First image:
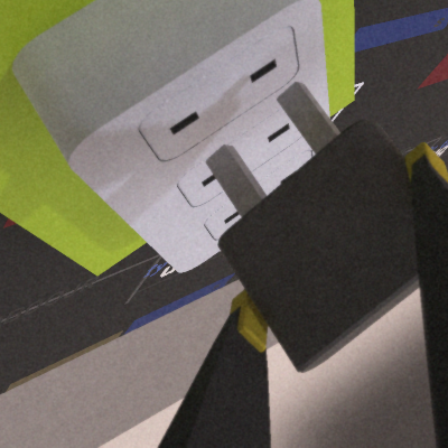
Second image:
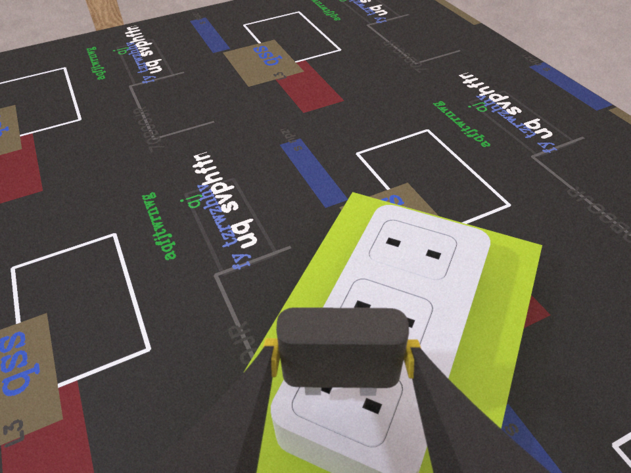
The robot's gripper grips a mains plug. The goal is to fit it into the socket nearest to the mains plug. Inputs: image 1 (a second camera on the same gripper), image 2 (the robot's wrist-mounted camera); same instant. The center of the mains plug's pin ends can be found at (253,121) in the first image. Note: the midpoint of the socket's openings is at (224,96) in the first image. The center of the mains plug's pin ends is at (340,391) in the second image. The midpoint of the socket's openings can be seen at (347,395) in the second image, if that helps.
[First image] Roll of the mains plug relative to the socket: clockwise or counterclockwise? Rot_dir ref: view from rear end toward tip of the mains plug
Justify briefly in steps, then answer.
Across its tip, its midline runs from (208,161) to (299,80)
Matched to the socket, that would run from (199,156) to (305,87)
So it's rolled about 23° counterclockwise
So: Counterclockwise

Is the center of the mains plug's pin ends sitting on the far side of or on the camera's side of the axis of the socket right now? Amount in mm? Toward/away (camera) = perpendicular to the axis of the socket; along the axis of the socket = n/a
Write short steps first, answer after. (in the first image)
The first image: tip at (253,121), socket at (224,96)
The second image: tip at (340,391), socket at (347,395)
Let g be the gap along the axis, d the offset away from the first image's camera, and s the offset to the right in the first image
s ≈ 2.1 mm
In the first image it looks 8.3 mm out along the axis: 0.93 g + 0.37 d = 8.3
In the second image it looks 1.6 mm out along the axis: 0.44 g + 0.87 d + 0.23 s = 1.6
Solving: g = 10.5 mm, d = -4.0 mm
So: Camera's side, 4.0 mm
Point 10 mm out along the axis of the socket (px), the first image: (248,129)
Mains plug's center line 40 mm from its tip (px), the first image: (357,270)
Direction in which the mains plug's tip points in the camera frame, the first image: [-0.55, -0.74, 0.38]
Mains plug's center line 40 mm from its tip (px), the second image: (341,339)
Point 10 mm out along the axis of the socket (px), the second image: (348,384)
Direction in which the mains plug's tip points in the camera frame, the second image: [0.02, 0.67, 0.74]
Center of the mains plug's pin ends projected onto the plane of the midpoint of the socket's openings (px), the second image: (340,402)
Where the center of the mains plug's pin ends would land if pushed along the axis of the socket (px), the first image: (228,86)
